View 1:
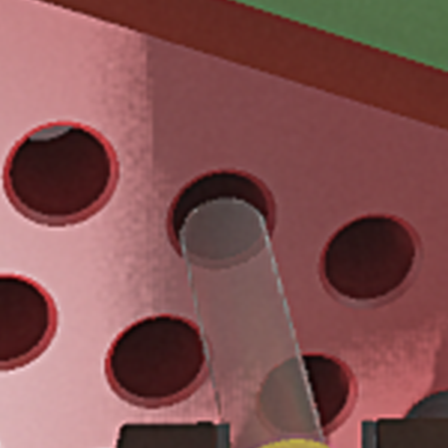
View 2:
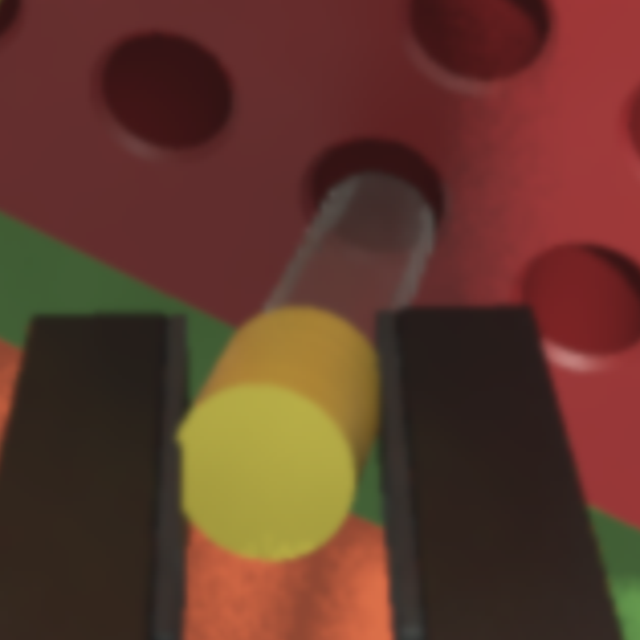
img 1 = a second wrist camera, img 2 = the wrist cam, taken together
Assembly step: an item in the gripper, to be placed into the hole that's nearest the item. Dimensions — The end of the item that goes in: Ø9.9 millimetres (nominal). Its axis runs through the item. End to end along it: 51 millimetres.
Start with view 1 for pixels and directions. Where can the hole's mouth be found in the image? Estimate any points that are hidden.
(221, 219)
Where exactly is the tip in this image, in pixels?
(221, 226)
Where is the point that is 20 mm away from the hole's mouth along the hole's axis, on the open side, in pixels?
(258, 305)
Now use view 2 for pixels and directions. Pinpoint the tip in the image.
(377, 226)
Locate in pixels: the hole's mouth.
(375, 202)
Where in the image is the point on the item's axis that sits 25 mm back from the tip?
(328, 331)
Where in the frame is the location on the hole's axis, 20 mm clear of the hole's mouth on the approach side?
(330, 345)
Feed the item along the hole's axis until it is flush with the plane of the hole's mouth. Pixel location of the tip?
(382, 208)
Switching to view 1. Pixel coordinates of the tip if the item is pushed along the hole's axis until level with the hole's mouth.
(216, 216)
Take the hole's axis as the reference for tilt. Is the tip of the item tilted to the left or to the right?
The tip is tilted to the right.
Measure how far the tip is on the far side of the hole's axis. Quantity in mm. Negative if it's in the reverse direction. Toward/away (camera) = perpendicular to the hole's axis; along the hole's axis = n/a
-0.7
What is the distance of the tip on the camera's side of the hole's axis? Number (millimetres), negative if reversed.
0.7
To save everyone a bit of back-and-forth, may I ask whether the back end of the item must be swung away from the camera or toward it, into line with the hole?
Toward
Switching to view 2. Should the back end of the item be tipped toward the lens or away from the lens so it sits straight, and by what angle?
Away from the lens, 16°
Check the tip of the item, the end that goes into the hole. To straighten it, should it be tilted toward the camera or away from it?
Toward the camera
